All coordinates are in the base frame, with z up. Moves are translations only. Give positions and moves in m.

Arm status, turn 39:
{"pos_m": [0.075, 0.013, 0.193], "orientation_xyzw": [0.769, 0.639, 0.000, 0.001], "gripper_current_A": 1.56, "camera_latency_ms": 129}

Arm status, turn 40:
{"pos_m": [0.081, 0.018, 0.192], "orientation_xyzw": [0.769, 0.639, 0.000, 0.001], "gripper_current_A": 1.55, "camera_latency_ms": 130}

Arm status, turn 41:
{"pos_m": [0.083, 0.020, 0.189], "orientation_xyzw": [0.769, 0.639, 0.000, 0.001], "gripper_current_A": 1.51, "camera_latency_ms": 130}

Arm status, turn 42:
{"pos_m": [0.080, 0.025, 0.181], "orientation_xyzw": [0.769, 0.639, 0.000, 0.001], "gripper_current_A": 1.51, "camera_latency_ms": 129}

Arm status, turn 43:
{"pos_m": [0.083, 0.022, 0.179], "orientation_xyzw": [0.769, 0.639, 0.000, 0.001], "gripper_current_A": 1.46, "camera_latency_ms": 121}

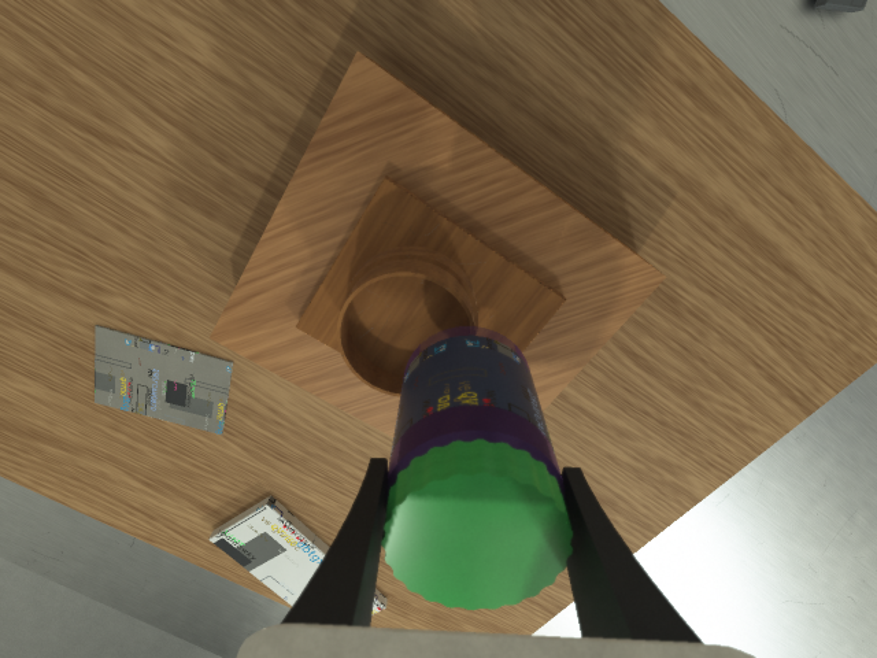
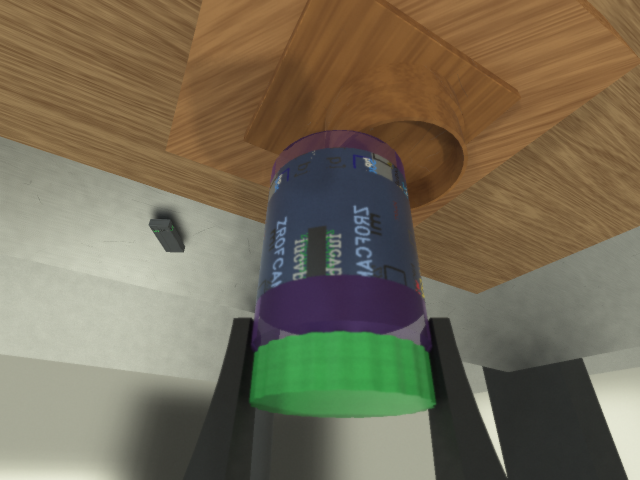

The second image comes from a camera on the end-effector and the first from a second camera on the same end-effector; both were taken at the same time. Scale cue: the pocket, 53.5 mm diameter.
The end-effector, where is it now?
[0.083, 0.022, 0.179]

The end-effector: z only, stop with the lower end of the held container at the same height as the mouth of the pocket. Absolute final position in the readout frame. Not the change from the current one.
[0.083, 0.022, 0.166]
